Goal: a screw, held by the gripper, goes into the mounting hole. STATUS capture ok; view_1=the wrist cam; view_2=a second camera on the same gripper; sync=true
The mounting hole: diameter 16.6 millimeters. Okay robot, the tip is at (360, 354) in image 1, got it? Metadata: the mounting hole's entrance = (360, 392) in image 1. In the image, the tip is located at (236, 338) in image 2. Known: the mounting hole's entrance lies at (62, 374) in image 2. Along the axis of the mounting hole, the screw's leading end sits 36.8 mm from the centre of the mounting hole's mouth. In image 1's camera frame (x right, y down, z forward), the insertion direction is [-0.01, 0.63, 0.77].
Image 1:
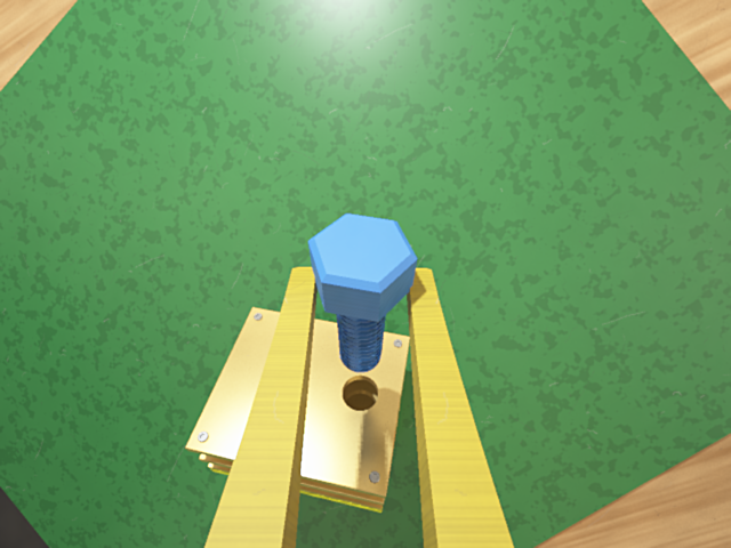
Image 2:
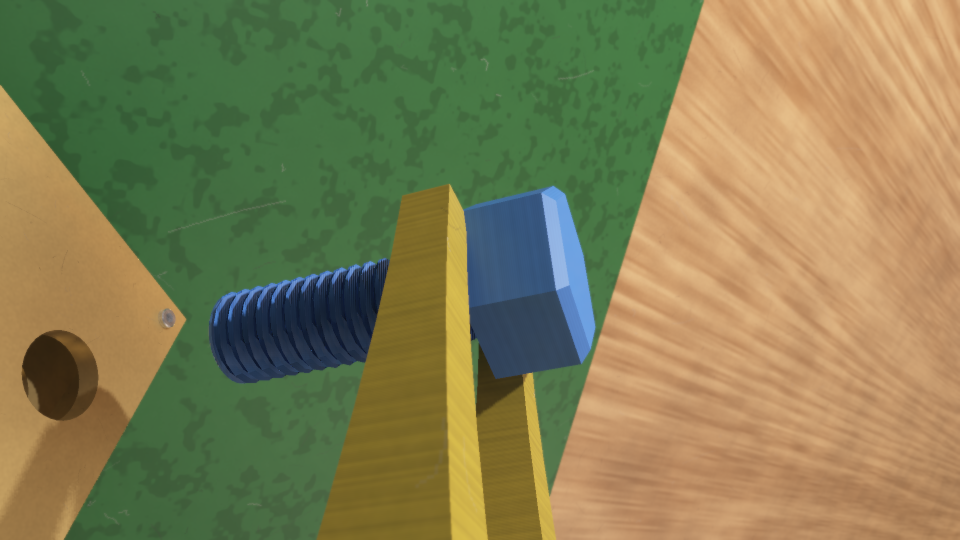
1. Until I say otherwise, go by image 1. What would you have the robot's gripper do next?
It's lined up and straight, so slide it straight in.
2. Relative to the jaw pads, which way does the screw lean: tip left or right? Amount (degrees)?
0°
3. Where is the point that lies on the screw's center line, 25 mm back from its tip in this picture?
(361, 317)
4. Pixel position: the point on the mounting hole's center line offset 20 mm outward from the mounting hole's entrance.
(360, 373)
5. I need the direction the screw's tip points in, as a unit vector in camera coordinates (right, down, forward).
[-0.02, 0.63, 0.77]
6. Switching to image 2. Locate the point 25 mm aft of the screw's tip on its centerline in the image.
(370, 311)
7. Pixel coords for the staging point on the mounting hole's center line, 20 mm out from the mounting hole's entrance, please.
(153, 355)
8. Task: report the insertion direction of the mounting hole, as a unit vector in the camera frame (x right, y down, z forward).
[-0.95, 0.20, 0.25]
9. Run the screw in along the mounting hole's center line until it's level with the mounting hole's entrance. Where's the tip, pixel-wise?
(62, 374)
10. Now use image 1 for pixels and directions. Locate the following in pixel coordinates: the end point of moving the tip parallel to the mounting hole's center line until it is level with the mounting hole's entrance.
(360, 392)
